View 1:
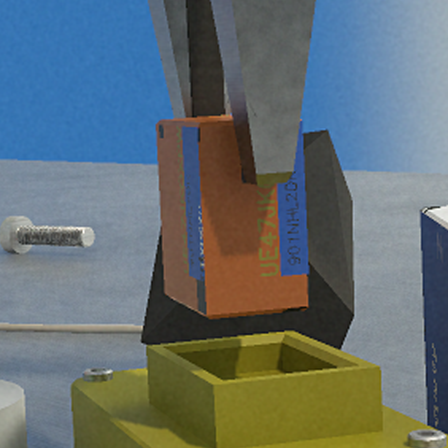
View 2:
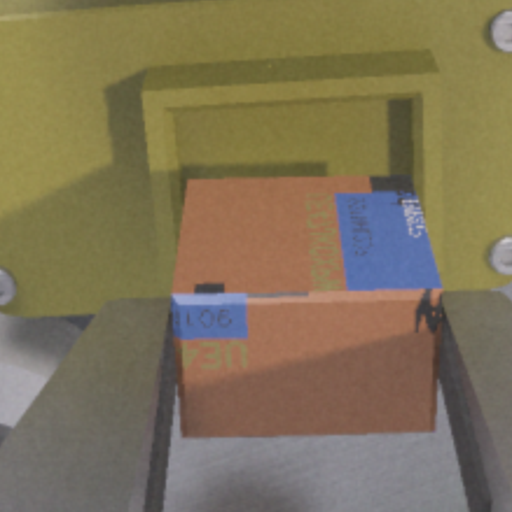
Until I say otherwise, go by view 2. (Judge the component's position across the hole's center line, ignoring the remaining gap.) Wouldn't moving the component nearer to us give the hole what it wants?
Yes
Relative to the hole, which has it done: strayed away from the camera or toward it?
away
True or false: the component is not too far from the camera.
False
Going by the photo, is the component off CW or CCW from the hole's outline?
It's off 2.5° CW.
